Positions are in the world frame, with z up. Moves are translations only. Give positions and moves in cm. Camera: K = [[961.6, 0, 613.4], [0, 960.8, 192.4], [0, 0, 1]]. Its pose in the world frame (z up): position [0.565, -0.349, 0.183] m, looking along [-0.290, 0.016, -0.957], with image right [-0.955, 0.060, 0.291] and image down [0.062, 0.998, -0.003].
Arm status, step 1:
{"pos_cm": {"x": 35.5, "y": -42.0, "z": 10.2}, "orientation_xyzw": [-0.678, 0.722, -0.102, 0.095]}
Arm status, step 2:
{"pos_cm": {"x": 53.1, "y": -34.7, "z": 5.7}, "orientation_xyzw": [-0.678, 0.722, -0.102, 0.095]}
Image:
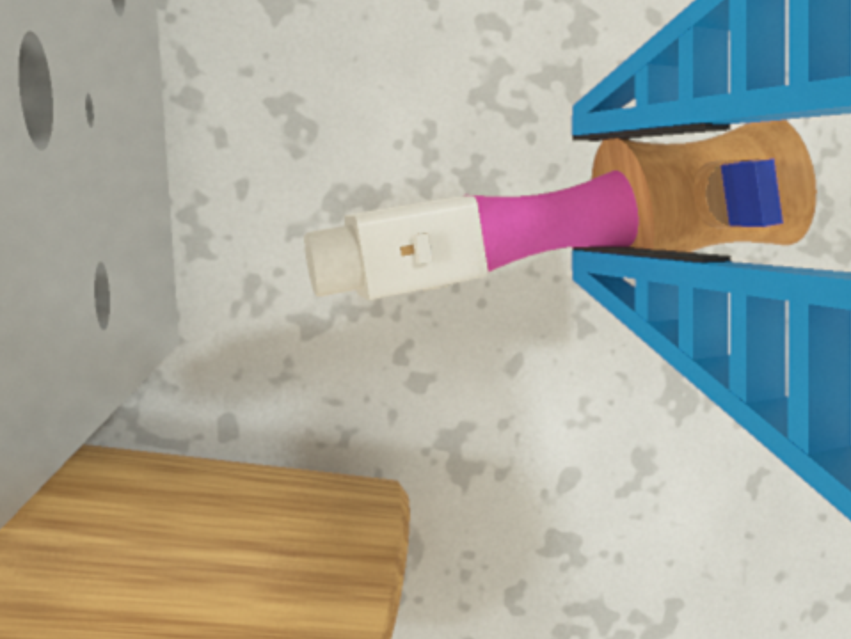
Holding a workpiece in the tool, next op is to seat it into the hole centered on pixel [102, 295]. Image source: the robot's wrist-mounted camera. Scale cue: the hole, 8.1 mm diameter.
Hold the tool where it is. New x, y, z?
{"x": 53.1, "y": -34.7, "z": 5.7}
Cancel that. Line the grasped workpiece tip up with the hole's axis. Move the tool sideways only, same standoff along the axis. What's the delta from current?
{"x": 0.0, "y": 0.2, "z": -0.8}
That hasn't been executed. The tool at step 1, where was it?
{"x": 35.5, "y": -42.0, "z": 10.2}
